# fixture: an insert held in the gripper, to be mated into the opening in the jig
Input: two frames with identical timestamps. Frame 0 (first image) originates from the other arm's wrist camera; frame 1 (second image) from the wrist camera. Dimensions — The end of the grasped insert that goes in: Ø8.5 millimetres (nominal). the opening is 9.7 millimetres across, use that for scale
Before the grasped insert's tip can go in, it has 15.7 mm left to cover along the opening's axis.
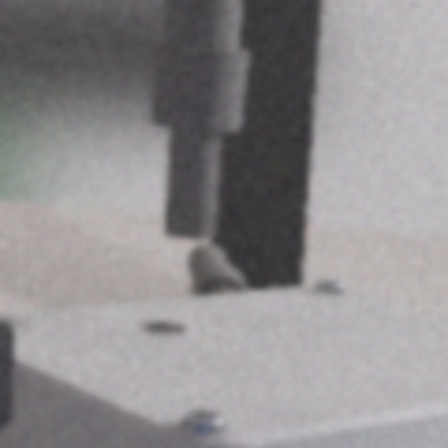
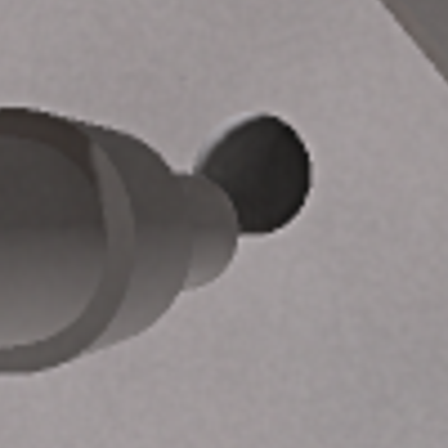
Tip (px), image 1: (188, 235)
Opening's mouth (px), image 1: (158, 327)
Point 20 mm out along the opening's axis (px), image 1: (166, 207)
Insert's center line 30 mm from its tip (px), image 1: (198, 55)
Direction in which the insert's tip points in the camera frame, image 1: [-0.06, 1.00, 0.02]
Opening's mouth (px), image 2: (251, 174)
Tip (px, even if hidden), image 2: (185, 231)
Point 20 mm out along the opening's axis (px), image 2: (163, 177)
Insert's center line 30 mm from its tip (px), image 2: (18, 241)
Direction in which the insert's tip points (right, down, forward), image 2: [0.44, -0.08, 0.89]
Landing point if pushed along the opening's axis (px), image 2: (253, 225)
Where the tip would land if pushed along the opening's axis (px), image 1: (182, 329)
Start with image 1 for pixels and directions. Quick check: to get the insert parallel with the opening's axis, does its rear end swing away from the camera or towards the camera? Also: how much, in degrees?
Away, 0.6 degrees
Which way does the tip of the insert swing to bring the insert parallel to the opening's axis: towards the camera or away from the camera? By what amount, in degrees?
Towards, 0.6 degrees
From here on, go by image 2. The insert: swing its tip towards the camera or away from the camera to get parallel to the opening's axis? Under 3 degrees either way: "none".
none
